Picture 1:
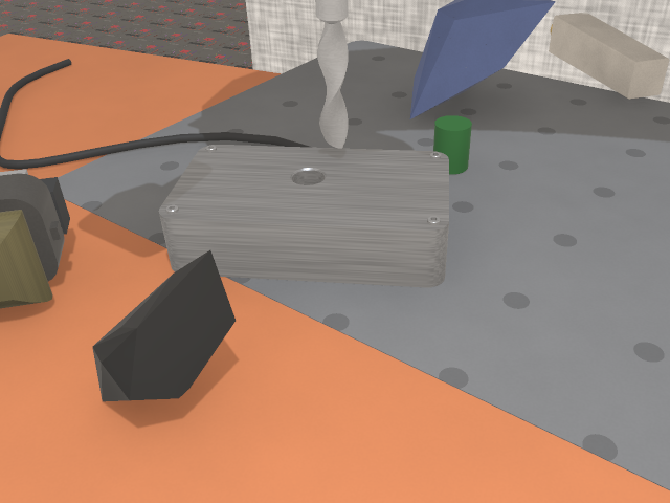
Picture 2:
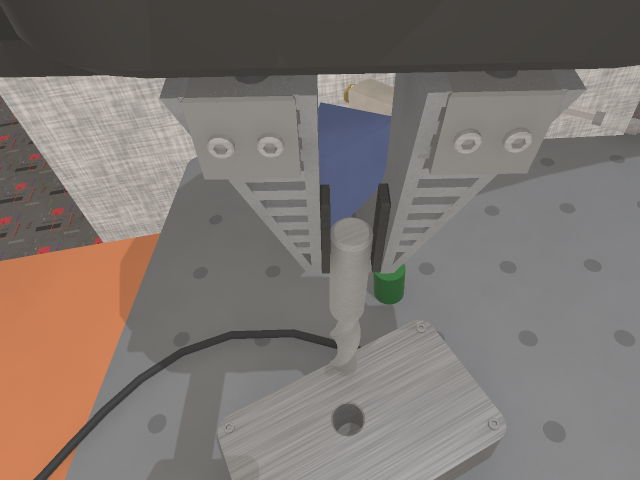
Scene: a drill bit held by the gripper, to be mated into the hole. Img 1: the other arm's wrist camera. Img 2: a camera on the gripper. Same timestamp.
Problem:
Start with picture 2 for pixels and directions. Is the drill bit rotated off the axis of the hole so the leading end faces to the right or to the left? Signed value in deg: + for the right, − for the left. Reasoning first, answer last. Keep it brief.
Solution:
Leading end at (343, 366)
50 mm back along its center line: (346, 312)
If it were straight, that would be at (334, 302)
The difference has a component of 10.7 px to the right
At about 2.85 px/mm, that's 10.7 / 2.85 = 3.8 mm
Its upper end leans asin(3.8 / 50) = 4° that way, so its leading end points to the left
So: -4

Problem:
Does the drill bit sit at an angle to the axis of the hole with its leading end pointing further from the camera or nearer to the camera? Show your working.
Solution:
If it were straight, the drill bit would be seen about 26° from end-on
It's seen about 21° from end-on
Its upper end leans 26 - 21 = 5° nearer to the camera, so its leading end points further from the camera
So: further

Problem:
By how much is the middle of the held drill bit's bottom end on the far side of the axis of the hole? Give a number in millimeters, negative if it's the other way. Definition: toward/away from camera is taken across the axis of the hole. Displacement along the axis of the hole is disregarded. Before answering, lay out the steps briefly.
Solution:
Picture 2: leading end at (343, 366), hole at (347, 418)
Picture 1: leading end at (334, 141), hole at (308, 176)
Let g be the gap along the axis, d the offset away from picture 2's camera, and s the offset to the right in picture 2
s ≈ 1.1 mm
In picture 2 it looks 21.1 mm out along the axis: 0.34 g + 0.94 d - 0.01 s = 21.1
In picture 1 it looks 13.5 mm out along the axis: 0.88 g + 0.41 d - 0.25 s = 13.5
Solving: g = 6.2 mm, d = 20.2 mm
So: 20.2
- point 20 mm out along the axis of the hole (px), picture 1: (305, 130)
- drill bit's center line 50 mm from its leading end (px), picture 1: (332, 24)
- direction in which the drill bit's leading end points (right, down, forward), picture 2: [0.02, 0.60, 0.80]
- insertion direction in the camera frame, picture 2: [0.10, 0.66, 0.74]
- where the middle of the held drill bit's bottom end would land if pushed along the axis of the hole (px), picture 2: (343, 373)
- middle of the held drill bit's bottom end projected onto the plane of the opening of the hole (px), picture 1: (334, 155)

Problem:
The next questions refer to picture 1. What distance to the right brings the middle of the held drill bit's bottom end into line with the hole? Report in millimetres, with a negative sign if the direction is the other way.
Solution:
-11.2
